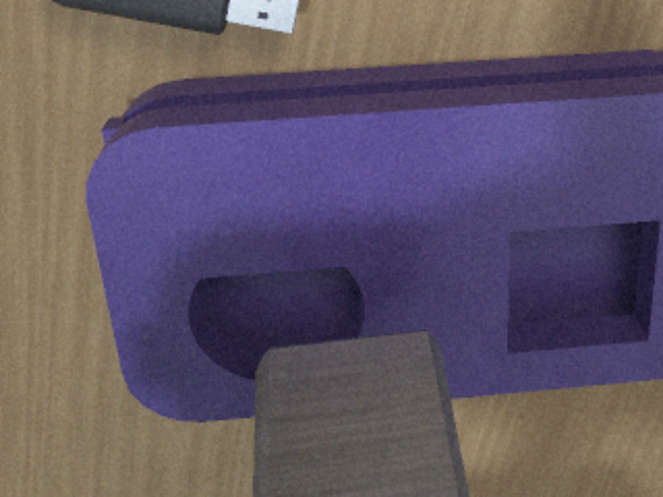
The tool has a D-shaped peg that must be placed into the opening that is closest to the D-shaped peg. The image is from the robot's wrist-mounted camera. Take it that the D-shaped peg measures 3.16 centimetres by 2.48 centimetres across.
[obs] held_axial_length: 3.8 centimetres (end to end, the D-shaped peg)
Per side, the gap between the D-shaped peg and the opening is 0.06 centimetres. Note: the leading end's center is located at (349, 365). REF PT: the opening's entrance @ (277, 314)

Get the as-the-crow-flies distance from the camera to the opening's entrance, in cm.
14.8 cm

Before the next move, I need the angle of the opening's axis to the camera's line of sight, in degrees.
42

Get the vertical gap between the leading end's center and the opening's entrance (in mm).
13.9

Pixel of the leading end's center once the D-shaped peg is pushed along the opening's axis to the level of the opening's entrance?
(348, 307)

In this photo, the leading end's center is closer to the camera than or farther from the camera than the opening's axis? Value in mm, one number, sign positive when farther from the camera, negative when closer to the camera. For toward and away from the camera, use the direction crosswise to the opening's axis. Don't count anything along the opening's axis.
-1.8

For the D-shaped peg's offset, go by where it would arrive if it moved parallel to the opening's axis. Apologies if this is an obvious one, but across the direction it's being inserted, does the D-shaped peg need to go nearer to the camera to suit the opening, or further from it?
further

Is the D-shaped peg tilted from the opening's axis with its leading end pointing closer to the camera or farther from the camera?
closer

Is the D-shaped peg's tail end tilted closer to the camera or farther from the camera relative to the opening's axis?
farther
